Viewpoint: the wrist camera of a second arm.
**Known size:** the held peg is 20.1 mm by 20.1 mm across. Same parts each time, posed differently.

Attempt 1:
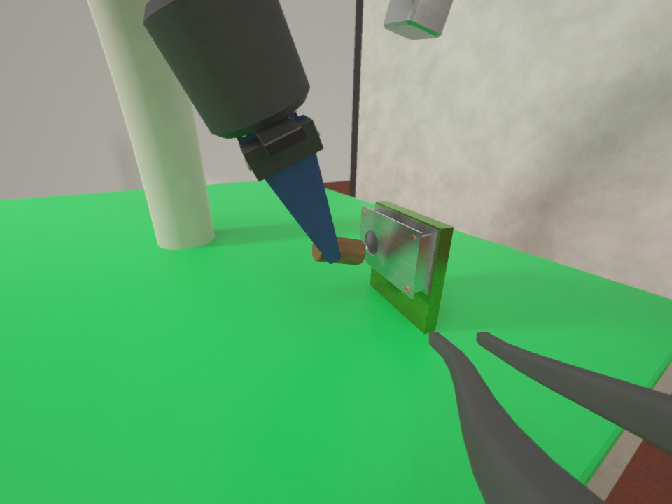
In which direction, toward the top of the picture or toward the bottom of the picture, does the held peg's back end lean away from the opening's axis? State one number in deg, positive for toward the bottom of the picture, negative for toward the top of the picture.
-13
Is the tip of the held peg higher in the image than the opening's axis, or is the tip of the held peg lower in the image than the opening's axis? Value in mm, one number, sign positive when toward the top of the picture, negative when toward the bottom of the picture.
-6.8
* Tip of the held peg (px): (359, 252)
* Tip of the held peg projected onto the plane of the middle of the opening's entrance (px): (370, 250)
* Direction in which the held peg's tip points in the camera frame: [0.88, 0.10, 0.46]

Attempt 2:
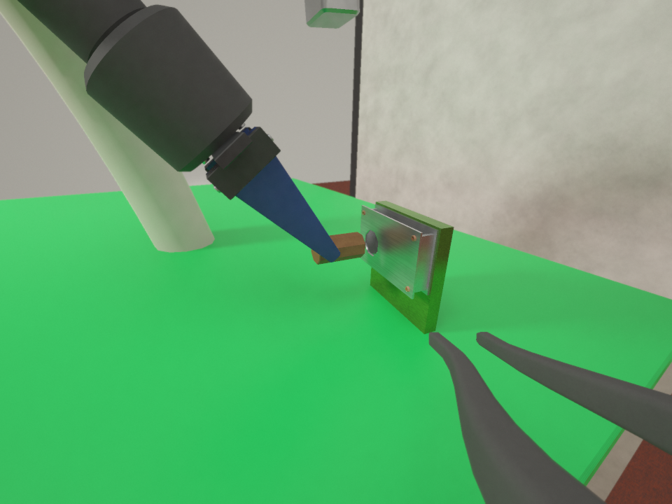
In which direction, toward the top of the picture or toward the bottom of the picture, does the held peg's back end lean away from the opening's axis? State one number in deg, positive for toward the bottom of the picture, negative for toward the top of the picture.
0
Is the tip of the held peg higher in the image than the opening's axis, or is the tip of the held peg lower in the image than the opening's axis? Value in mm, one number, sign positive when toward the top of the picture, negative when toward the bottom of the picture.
0.0
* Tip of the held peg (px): (359, 244)
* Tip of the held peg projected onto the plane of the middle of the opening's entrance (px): (371, 242)
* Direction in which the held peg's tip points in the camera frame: [0.92, -0.14, 0.38]

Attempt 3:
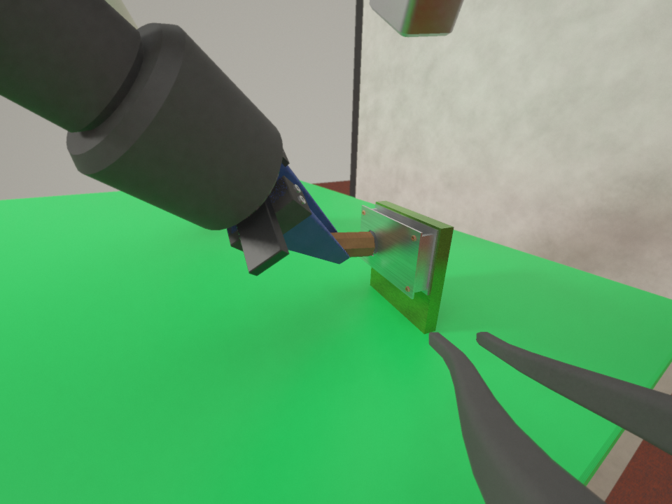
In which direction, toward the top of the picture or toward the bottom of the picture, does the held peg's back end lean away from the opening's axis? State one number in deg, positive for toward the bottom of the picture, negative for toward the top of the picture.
-5
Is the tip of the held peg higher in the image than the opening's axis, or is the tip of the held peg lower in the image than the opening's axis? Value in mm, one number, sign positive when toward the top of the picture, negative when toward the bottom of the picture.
-0.9
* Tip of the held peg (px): (369, 244)
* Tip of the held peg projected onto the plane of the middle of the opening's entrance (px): (372, 243)
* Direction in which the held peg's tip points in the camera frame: [0.94, -0.05, 0.34]

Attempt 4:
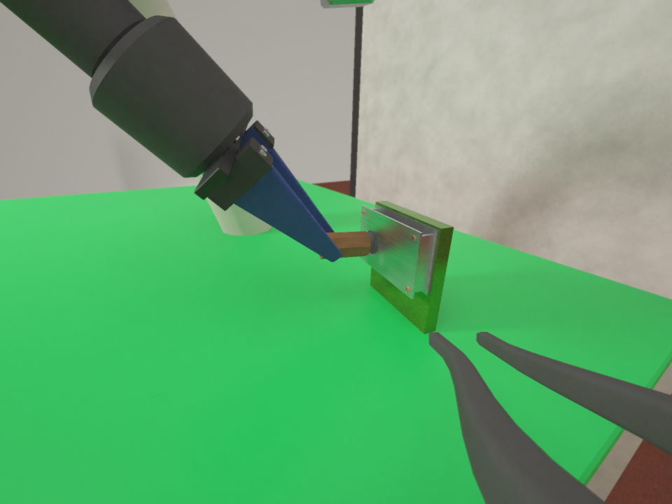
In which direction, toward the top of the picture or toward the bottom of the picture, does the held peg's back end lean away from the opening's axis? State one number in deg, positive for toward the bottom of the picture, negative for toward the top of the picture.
-5
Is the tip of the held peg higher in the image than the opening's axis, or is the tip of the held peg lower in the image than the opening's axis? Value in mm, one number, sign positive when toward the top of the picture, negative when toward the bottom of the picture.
-0.1
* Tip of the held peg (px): (365, 243)
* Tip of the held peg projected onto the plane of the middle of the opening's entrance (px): (371, 242)
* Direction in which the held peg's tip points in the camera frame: [0.95, -0.06, 0.31]

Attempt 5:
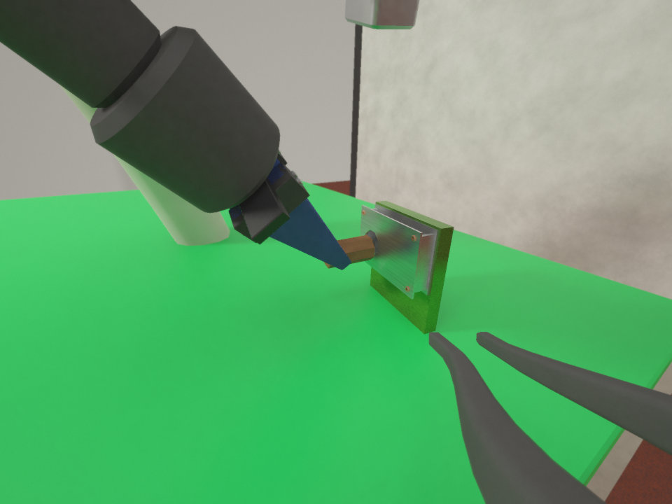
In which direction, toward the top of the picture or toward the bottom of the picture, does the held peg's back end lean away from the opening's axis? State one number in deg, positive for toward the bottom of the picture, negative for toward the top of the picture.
2
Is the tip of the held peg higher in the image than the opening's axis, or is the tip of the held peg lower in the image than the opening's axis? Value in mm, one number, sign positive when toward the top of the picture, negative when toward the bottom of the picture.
-3.6
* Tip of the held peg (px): (369, 247)
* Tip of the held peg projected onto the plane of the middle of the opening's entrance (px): (370, 247)
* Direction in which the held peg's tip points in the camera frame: [0.93, -0.18, 0.32]
